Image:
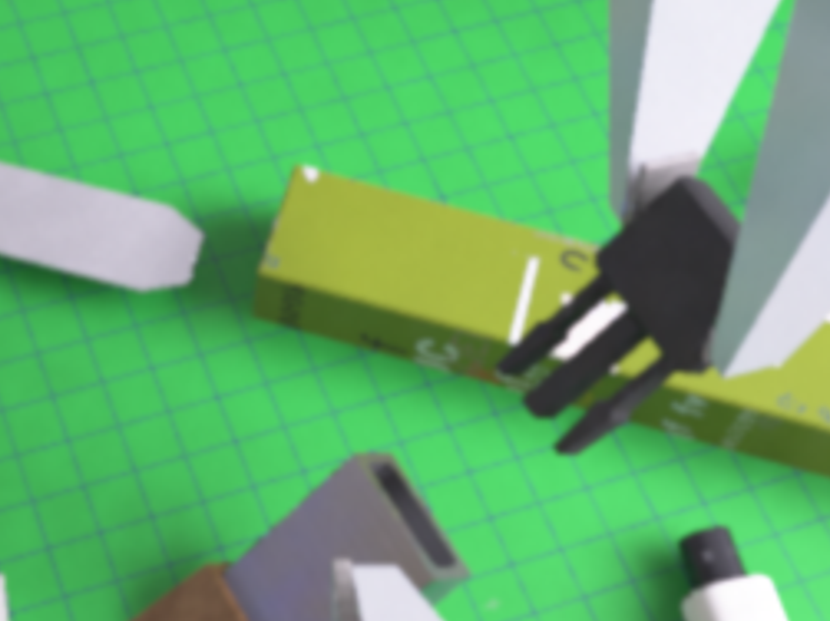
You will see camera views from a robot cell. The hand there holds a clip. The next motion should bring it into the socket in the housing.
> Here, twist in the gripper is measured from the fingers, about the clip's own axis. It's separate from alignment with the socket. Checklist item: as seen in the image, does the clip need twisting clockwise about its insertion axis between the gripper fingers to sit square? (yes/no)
Yes
